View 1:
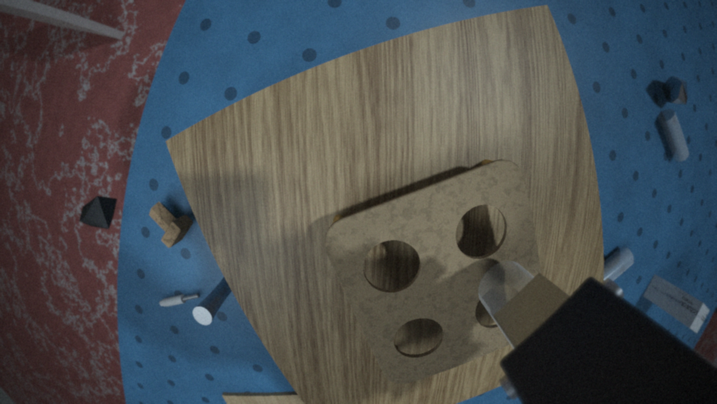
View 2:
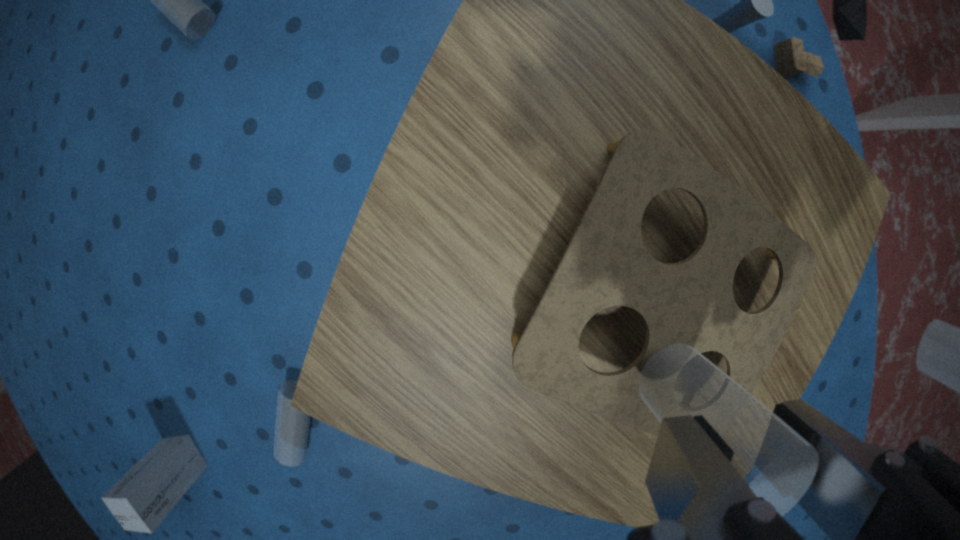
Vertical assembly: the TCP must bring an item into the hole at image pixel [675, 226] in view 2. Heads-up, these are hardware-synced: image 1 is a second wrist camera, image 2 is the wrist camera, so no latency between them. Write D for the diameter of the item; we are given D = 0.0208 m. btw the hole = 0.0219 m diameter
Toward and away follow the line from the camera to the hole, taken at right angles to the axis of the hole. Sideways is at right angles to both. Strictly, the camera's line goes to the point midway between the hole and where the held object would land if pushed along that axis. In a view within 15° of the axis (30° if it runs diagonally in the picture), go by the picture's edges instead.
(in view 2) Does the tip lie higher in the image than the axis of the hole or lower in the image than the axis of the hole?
lower
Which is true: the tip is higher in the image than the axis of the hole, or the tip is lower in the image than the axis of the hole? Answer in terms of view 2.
lower
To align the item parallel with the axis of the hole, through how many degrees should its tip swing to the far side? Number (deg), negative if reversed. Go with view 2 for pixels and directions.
1
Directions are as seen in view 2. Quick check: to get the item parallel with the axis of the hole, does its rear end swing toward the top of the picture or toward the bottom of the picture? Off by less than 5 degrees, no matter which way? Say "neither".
neither
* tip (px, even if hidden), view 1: [501, 284]
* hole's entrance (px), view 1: [418, 338]
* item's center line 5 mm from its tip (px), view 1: [507, 290]
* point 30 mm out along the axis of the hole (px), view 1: [433, 387]
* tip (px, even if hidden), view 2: [669, 375]
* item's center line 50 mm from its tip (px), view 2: [771, 483]
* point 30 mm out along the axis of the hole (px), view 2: [735, 243]
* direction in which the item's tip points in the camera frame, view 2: [-0.03, -0.21, 0.98]
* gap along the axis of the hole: 9 mm
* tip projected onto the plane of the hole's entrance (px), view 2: [658, 363]
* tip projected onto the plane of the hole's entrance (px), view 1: [493, 275]
